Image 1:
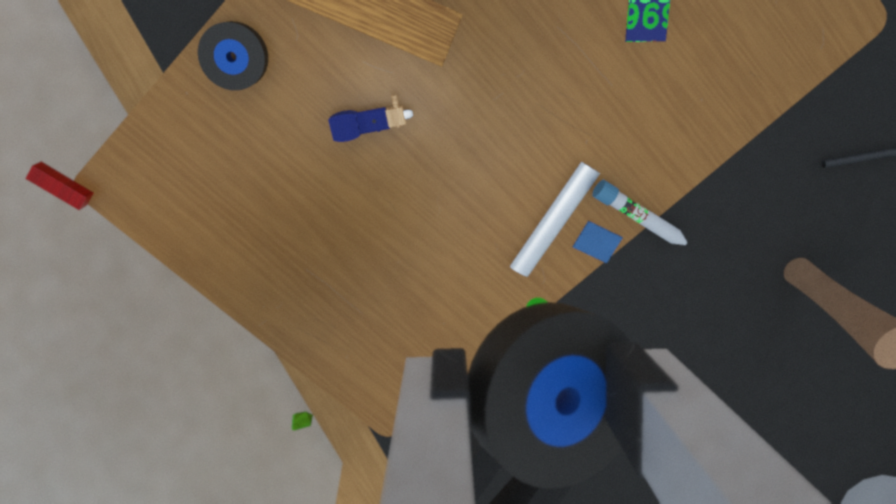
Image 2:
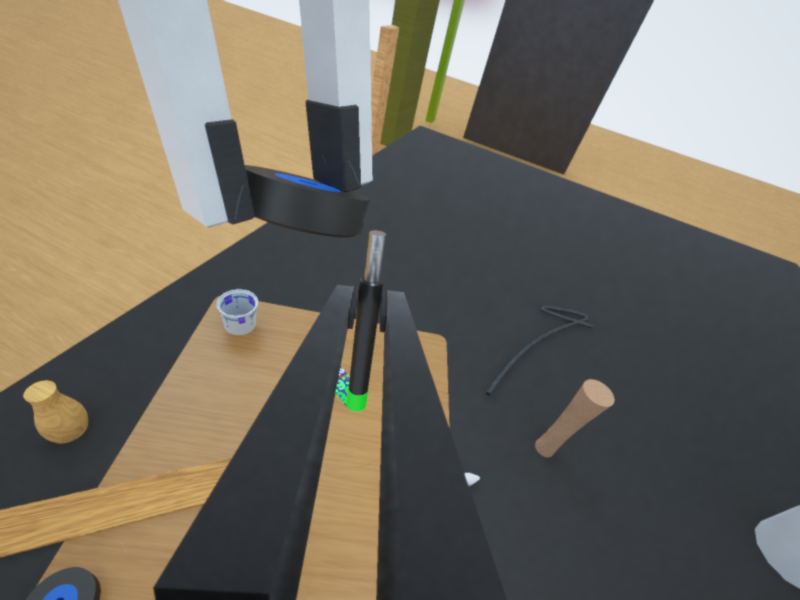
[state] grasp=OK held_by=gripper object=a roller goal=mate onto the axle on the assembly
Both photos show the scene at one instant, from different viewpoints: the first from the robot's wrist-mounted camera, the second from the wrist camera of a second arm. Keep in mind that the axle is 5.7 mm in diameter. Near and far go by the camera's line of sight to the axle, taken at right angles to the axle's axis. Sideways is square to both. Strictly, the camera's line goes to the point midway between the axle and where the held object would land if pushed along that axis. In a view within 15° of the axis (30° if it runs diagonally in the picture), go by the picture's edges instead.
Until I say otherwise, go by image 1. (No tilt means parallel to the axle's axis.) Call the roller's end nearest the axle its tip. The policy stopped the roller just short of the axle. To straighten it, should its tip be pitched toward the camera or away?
Its tip should be pitched away from the camera.
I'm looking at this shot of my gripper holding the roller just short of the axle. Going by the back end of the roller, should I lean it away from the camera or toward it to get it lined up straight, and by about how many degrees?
Toward the camera, 8°
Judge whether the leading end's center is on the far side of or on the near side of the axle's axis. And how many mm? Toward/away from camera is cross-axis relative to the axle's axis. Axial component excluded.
24 mm to the near side
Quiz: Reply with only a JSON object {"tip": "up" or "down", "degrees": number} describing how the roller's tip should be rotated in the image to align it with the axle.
{"tip": "up", "degrees": 8}
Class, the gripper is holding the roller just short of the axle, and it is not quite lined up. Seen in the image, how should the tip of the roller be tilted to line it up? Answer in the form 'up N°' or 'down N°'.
up 8°
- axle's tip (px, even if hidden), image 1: (643, 388)
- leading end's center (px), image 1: (541, 384)
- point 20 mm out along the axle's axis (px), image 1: (689, 422)
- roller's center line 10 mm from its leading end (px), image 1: (565, 399)
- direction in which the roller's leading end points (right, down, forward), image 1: [-0.37, -0.12, 0.92]
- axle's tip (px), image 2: (377, 233)
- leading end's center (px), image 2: (301, 219)
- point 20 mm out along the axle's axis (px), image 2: (385, 173)
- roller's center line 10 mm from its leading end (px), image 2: (307, 185)
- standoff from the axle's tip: 6 mm
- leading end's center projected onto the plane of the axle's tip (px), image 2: (300, 237)
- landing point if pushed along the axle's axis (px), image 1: (532, 375)
